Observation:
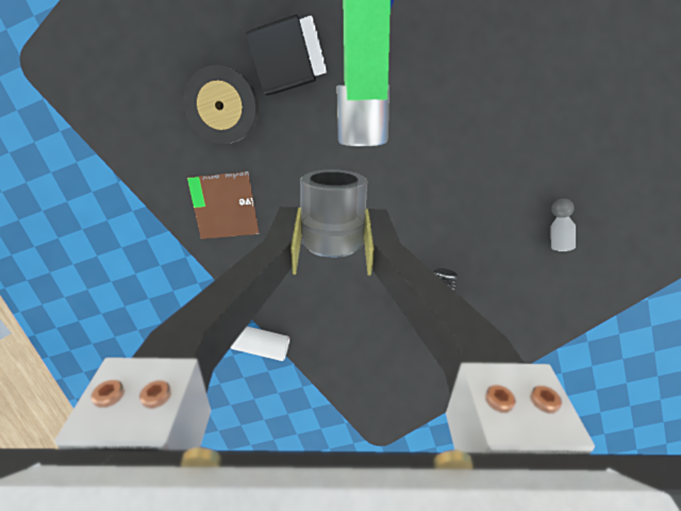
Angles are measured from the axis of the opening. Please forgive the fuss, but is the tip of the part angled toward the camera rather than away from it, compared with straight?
Yes

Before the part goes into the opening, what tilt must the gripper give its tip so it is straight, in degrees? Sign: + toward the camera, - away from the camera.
-3°

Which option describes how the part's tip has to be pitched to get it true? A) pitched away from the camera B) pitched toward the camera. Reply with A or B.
A

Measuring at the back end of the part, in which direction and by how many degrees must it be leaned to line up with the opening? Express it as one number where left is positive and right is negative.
-3°

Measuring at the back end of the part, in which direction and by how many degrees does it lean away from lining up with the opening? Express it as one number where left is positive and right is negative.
+3°

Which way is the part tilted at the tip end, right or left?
Right

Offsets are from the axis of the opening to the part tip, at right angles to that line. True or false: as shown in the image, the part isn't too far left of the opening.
True

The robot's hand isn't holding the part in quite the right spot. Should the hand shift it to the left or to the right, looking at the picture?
It should shift it to the left.

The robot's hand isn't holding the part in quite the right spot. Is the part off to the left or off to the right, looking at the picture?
It's off to the right.
